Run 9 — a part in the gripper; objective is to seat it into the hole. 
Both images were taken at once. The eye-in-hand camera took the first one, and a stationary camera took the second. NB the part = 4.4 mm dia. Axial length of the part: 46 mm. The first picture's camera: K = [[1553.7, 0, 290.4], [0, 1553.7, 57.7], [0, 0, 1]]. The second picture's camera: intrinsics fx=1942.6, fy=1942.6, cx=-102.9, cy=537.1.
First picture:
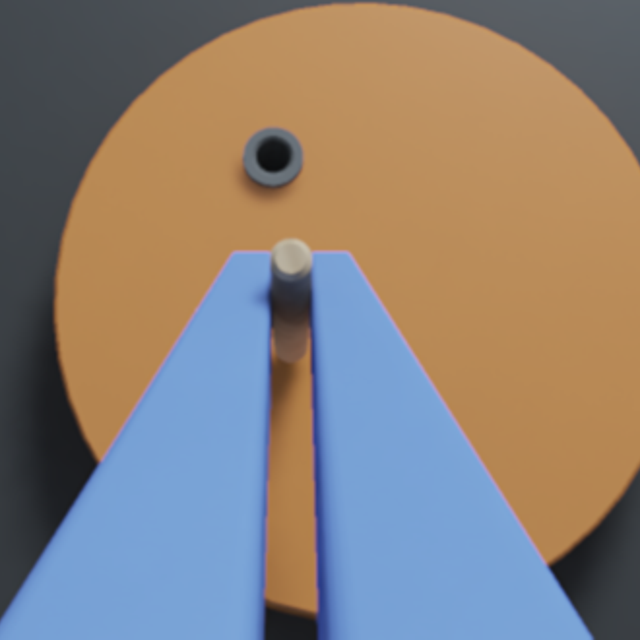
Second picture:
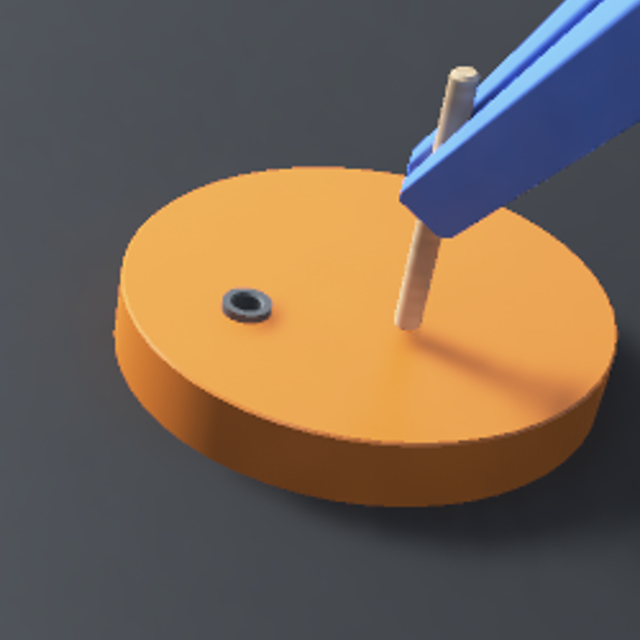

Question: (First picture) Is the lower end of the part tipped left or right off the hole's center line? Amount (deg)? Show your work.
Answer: Lower end at (290, 346)
30 mm back along its center line: (290, 294)
If it were straight, that would be at (290, 294)
The difference has a component of 0.0 px left
At about 8.86 px/mm, that's 0.0 / 8.86 = 0.0 mm
Its top leans asin(0.0 / 30) = 0° that way
Answer: 0°

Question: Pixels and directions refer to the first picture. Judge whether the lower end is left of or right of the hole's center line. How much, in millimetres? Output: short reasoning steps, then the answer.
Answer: Lower end at (290, 346), hole at (273, 155)
Gap along the axis ≈ 0.2 mm
Pushed straight in, it lands at (290, 346)
Its miss has a component of 18.1 px right
Scale that way ≈ 7.46 px/mm
Offset = 18.1 / 7.46 = 2.4 mm
Answer: Right, 2.4 mm

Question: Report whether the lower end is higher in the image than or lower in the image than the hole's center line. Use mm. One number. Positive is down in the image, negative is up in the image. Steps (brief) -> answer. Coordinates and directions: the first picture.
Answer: Lower end at (290, 346), hole at (273, 155)
Gap along the axis ≈ 0.2 mm
Pushed straight in, it lands at (290, 346)
Its miss has a component of 190.9 px down in the image
Scale that way ≈ 7.28 px/mm
Offset = 190.9 / 7.28 = 26.2 mm
Answer: 26.2
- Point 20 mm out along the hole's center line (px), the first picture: (271, 106)
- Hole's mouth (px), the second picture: (247, 301)
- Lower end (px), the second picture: (406, 325)
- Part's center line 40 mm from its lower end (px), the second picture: (457, 108)
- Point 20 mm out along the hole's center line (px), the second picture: (264, 198)
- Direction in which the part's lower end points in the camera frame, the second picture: [-0.02, 0.75, 0.66]
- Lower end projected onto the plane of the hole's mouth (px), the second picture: (406, 326)
